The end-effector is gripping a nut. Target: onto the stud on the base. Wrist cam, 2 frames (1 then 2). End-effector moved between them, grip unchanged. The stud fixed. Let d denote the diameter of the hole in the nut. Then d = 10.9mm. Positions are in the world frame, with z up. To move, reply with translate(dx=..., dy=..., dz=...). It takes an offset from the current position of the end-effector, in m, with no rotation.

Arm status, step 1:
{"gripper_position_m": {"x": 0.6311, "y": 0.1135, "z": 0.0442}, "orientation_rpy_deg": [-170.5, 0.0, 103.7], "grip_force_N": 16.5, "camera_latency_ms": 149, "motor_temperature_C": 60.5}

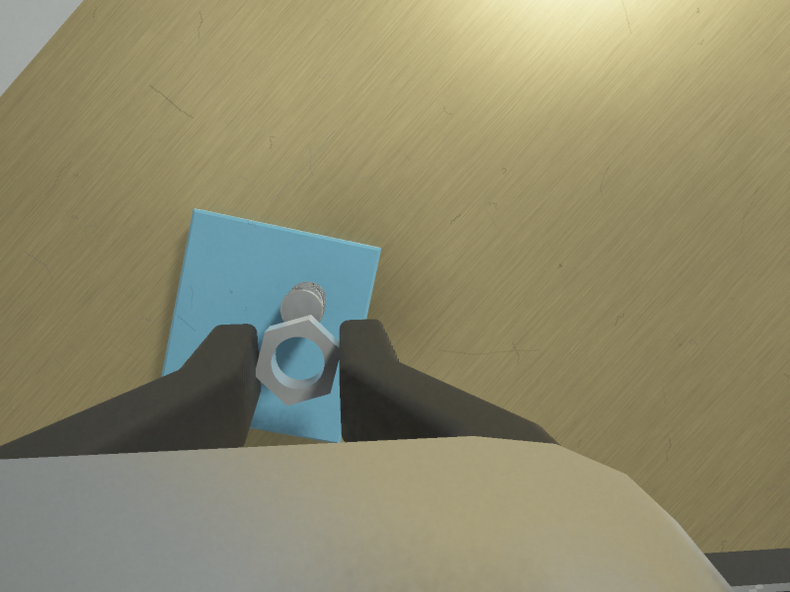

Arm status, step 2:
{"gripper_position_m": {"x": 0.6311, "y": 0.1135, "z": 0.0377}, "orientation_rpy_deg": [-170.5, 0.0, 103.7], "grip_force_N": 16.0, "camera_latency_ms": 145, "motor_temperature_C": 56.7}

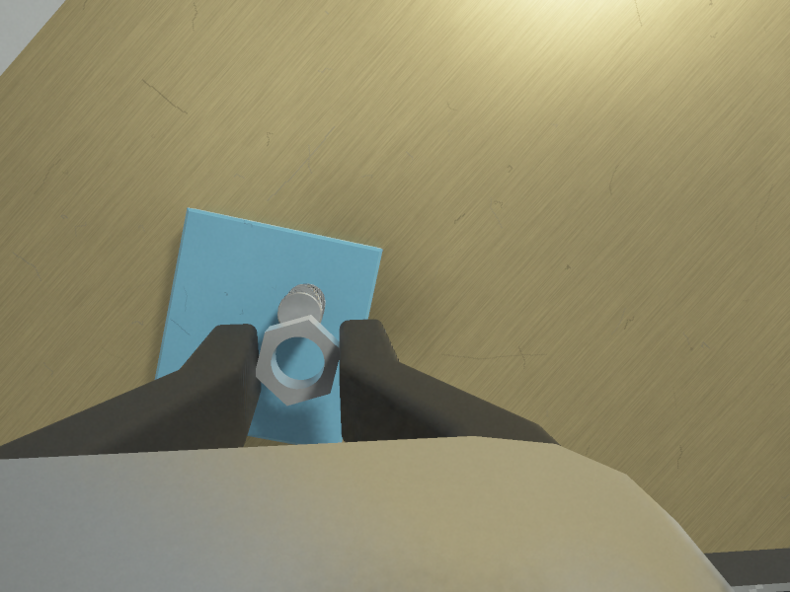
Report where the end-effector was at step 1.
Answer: {"x": 0.6311, "y": 0.1135, "z": 0.0442}
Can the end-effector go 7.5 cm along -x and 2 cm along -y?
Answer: translate(dx=-0.0750, dy=-0.0200, dz=0.0000)
